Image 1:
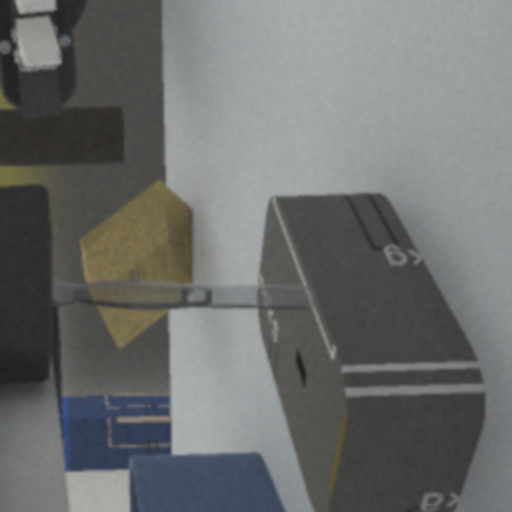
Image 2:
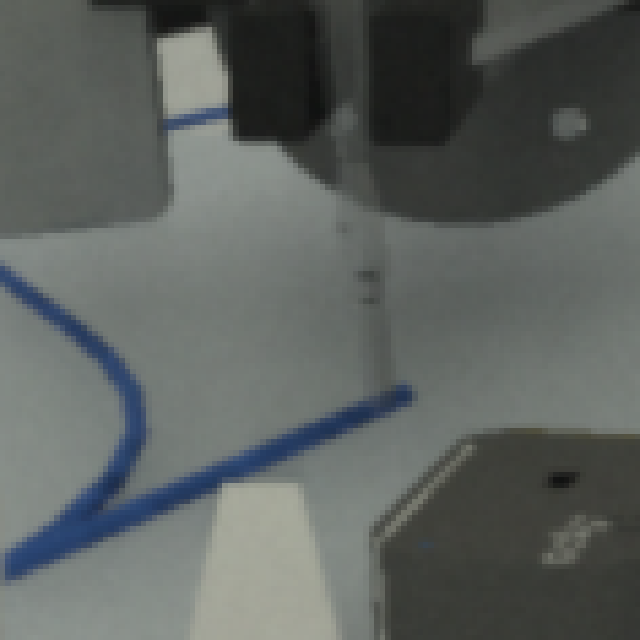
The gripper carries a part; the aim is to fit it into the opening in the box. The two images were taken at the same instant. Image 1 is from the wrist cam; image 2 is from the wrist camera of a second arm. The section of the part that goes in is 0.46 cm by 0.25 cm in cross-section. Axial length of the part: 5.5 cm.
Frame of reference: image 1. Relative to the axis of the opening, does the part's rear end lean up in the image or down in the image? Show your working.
Tip at (308, 297)
20 mm back along its center line: (145, 294)
If it were straight, that would be at (144, 302)
The difference has a component of 8.0 px up in the image
At about 8.42 px/mm, that's 8.0 / 8.42 = 1.0 mm
Its rear end leans asin(1.0 / 20) = 3° that way, so its tip points down in the image
=> up
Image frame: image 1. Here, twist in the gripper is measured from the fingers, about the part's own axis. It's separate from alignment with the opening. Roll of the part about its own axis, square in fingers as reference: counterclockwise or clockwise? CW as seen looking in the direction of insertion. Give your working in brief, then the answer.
Across its tip, its midline runs from (307, 286) to (308, 308)
Square in the fingers, that would run from (309, 288) to (306, 306)
So it's rolled about 29° counterclockwise
=> counterclockwise
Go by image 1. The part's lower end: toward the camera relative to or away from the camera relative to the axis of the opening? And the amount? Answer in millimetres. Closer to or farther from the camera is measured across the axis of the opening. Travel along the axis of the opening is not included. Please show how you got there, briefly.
Image 1: tip at (308, 297), opening at (300, 367)
Image 2: tip at (380, 403), opening at (561, 479)
Let g be the gap along the axis, d the offset away from image 1's camera, and s the offset downward in image 1
s ≈ -9.0 mm
In image 1 it looks -1.8 mm out along the axis: 0.97 g + 0.25 d + 0.01 s = -1.8
In image 2 it looks -20.5 mm across the axis (right is positive): 0.53 d + 0.85 s = -20.5
Solving: g = 4.5 mm, d = -24.2 mm
=> 24.2 mm toward
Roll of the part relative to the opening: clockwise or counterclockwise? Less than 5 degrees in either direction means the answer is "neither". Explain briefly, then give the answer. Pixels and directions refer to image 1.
Across its tip, its midline runs from (307, 286) to (308, 308)
Matched to the opening, that would run from (310, 289) to (306, 305)
So it's rolled about 39° counterclockwise
=> counterclockwise
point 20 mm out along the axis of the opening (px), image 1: (164, 372)
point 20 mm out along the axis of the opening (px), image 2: (556, 300)
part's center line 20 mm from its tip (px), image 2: (361, 234)
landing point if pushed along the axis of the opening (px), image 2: (382, 440)
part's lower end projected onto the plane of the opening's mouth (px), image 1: (344, 296)
